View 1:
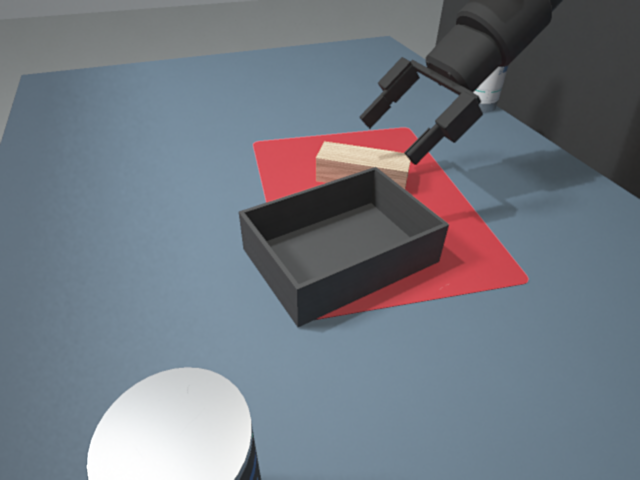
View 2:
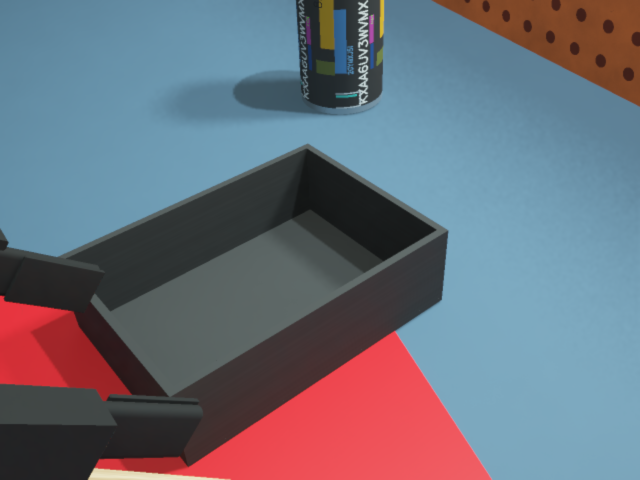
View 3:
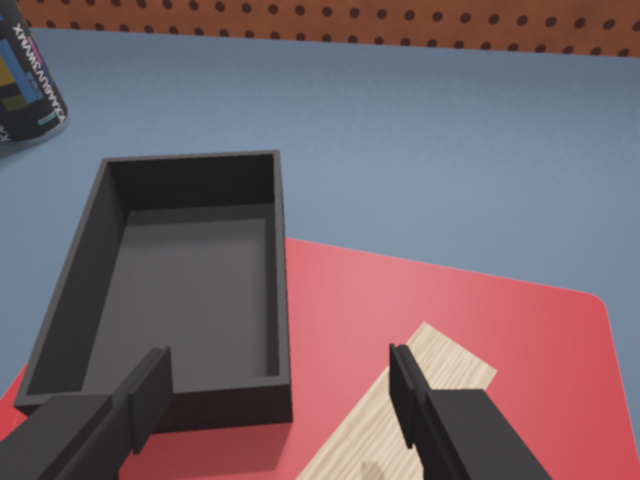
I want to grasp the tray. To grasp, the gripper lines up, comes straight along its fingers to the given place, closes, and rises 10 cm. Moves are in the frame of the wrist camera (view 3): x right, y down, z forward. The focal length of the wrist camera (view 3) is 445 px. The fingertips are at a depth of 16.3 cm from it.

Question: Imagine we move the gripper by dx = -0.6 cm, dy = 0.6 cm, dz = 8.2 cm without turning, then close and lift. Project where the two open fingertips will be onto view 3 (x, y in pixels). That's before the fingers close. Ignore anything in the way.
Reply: (210, 337) and (354, 335)

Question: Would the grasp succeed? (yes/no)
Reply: no

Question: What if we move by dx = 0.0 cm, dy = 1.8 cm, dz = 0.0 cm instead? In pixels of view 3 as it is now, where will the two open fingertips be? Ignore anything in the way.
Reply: (172, 419) and (388, 416)
